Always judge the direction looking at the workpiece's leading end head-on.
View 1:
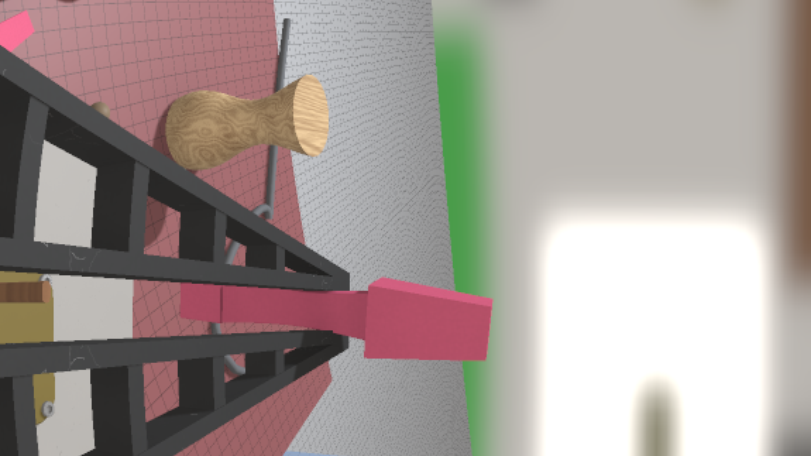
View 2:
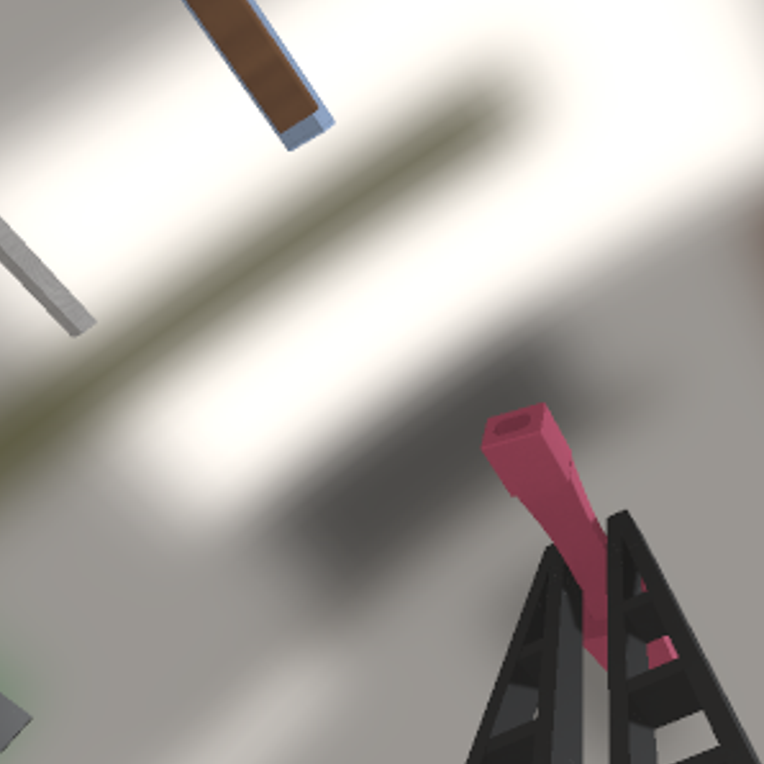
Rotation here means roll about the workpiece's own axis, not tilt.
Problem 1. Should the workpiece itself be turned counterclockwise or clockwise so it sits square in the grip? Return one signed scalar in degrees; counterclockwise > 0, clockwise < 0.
10
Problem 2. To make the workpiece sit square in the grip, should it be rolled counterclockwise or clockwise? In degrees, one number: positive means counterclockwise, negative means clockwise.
10
